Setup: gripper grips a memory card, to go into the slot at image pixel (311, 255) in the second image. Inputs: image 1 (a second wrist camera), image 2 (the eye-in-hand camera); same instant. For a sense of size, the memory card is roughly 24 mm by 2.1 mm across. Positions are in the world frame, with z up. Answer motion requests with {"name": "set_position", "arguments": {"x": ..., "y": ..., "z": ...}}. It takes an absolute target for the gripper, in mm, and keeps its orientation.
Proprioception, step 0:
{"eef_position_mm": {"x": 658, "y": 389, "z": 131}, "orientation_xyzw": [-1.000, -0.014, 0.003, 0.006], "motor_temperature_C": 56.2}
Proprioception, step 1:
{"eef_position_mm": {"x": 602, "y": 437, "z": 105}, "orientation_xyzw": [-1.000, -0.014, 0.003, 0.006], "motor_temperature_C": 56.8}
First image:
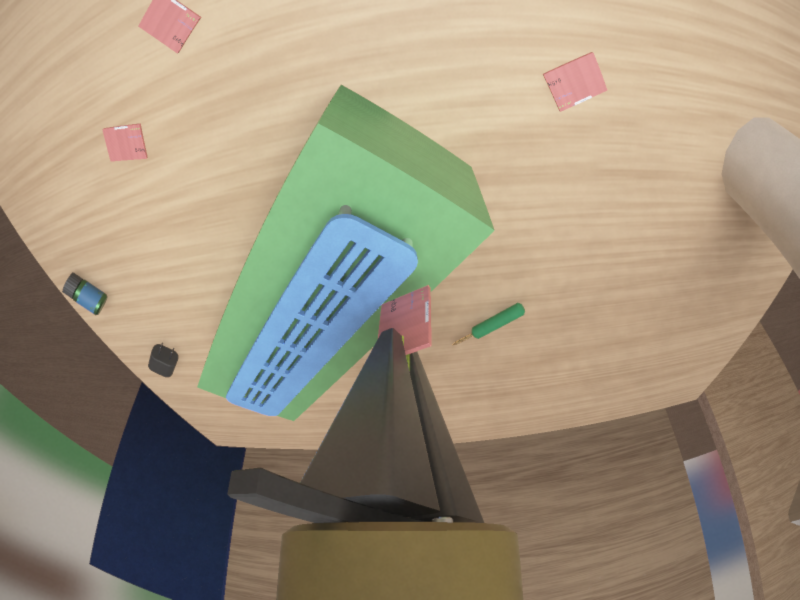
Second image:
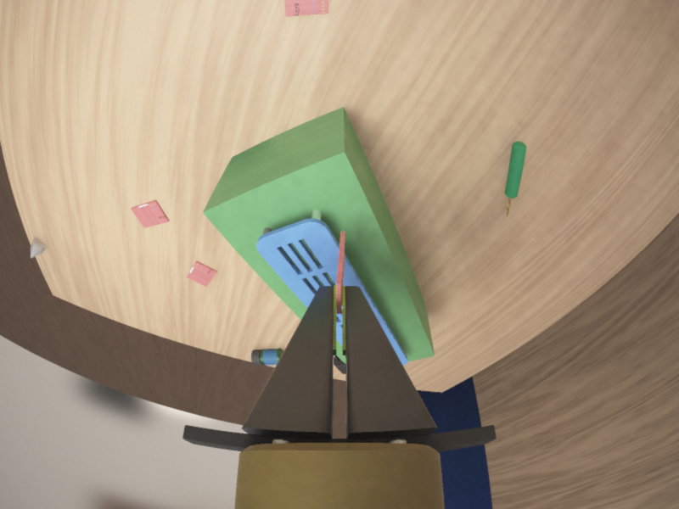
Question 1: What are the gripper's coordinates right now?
{"x": 602, "y": 437, "z": 105}
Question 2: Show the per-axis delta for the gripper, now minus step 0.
{"x": -56, "y": 48, "z": -26}
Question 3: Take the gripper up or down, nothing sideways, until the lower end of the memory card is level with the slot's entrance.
{"name": "set_position", "arguments": {"x": 602, "y": 437, "z": 101}}
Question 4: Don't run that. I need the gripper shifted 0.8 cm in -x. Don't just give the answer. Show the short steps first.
Now at {"x": 602, "y": 437, "z": 105}
Move by {"x": -8, "y": 0, "z": 0}
x: 602 - 8 = 594
y: 437 + 0 = 437
z: 105 + 0 = 105
=> {"name": "set_position", "arguments": {"x": 594, "y": 437, "z": 105}}
